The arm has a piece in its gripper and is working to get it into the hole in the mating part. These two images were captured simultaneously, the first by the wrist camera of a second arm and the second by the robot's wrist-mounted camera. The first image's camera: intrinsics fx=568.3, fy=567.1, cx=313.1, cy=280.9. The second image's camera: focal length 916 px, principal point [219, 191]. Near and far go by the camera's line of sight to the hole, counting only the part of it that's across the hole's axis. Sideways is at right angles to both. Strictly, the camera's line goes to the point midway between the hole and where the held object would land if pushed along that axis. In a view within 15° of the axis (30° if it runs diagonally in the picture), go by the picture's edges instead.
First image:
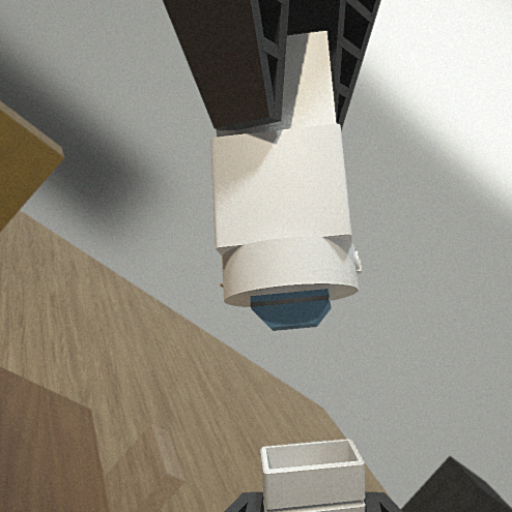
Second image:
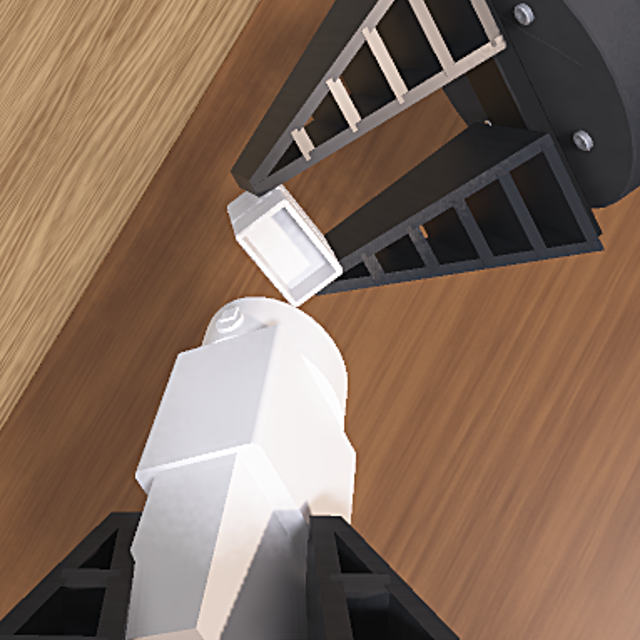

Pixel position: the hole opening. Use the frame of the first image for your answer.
[310, 454]
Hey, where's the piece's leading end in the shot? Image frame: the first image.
[293, 327]
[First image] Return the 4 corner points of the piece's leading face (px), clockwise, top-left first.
[269, 327], [315, 323], [317, 326], [273, 331]
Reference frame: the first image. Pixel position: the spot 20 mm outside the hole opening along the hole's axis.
[307, 370]
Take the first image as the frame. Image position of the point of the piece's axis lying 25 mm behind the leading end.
[286, 229]
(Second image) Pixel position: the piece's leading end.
[281, 341]
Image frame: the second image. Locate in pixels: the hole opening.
[290, 255]
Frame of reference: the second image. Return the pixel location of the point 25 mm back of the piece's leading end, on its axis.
[262, 432]
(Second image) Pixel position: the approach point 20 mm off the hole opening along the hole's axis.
[305, 290]
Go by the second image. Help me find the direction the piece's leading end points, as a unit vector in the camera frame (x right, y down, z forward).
[0.19, -0.48, 0.86]
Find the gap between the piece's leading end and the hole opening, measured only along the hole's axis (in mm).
28.3
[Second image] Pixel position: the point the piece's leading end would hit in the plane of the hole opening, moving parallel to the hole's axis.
[262, 285]
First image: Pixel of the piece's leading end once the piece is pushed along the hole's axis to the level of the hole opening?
[297, 439]
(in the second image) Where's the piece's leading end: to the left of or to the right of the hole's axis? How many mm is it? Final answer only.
8.2 mm left
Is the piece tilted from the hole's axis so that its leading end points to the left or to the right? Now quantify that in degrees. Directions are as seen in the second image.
19 degrees right
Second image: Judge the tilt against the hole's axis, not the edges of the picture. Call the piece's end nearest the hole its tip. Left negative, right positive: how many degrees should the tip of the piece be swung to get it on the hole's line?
-19°
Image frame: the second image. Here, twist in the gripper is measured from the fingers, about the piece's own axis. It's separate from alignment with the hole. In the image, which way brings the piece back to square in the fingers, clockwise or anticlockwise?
clockwise
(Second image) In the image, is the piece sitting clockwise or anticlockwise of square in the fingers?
anticlockwise
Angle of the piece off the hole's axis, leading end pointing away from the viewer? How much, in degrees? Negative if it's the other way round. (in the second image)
-6
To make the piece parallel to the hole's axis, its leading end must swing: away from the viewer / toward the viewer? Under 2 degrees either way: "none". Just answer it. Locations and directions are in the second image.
away
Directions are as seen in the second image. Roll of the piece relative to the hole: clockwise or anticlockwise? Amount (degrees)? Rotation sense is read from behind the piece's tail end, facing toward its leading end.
11 degrees clockwise
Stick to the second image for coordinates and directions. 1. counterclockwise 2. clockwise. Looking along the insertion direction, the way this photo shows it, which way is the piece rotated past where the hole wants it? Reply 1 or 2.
2
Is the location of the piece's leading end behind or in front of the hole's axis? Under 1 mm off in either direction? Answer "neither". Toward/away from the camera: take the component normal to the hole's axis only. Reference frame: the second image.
behind
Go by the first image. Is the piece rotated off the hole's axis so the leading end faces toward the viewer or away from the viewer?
toward
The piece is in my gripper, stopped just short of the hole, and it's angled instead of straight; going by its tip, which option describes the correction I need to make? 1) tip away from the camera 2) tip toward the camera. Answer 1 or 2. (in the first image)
1
